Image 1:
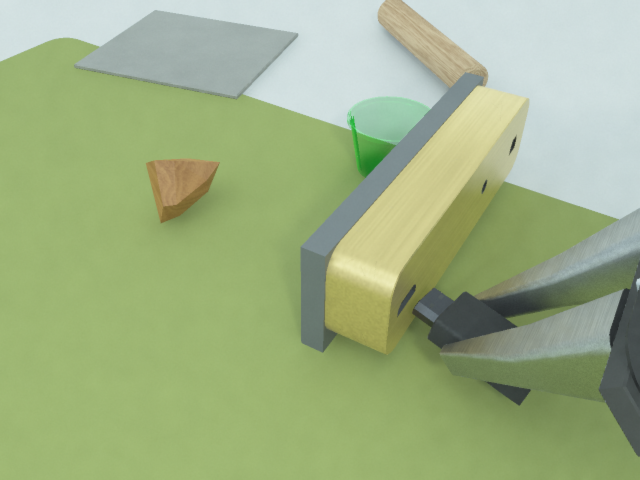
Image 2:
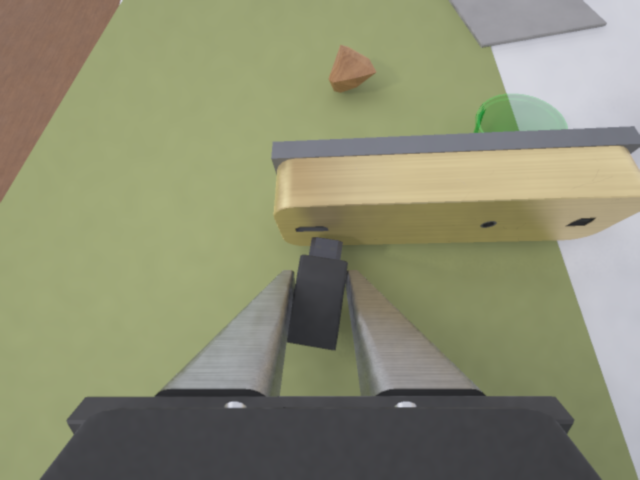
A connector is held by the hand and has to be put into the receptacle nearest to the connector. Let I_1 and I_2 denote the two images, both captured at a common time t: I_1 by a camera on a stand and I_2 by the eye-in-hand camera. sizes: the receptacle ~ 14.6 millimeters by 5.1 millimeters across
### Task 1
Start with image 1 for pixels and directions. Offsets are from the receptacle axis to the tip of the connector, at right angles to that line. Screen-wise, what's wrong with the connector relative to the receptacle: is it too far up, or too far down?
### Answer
It's too far up on the screen.
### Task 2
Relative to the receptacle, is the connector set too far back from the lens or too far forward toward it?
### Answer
Too far back from the lens, 7 mm.
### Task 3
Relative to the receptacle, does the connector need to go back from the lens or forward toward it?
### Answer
Forward toward the lens, 7 mm.
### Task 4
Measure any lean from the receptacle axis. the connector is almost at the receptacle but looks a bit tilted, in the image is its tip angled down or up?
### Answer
its tip is angled up.
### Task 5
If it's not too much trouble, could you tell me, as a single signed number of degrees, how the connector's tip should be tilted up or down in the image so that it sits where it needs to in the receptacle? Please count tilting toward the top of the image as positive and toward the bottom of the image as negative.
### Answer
-14°
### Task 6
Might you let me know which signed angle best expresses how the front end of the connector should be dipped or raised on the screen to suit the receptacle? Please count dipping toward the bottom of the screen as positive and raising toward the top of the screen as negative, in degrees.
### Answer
+14°
